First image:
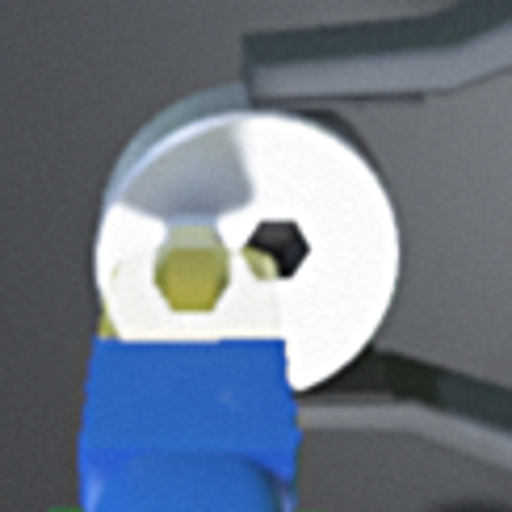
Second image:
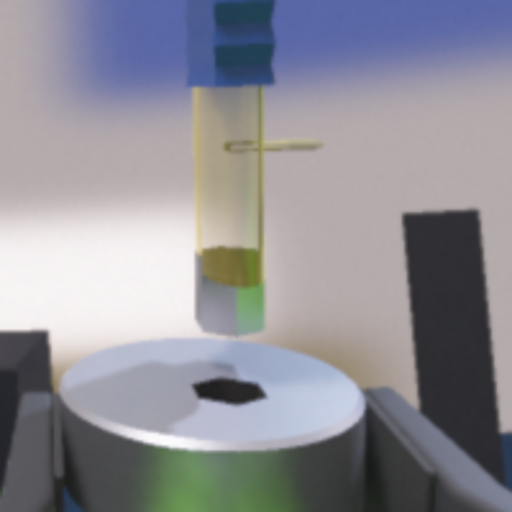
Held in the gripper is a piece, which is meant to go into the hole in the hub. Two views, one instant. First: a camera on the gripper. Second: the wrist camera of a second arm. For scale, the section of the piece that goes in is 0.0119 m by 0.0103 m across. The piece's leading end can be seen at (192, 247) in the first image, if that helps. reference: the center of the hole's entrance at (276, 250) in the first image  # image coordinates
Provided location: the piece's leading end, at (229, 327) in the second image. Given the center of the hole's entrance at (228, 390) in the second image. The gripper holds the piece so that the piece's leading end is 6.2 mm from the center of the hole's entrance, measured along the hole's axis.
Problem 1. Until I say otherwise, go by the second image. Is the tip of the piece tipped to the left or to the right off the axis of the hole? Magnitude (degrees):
0.0 degrees

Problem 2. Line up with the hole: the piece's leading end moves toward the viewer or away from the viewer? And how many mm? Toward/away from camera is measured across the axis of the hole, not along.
toward, 13.3 mm

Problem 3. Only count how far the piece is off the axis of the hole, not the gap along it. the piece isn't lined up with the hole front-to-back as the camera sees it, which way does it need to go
forward, toward the camera
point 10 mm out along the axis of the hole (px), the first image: (279, 275)
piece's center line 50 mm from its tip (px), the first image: (190, 402)
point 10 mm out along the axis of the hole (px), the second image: (228, 328)
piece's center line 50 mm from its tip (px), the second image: (226, 30)
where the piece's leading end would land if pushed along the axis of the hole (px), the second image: (229, 362)
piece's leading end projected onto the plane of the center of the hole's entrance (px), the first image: (192, 232)
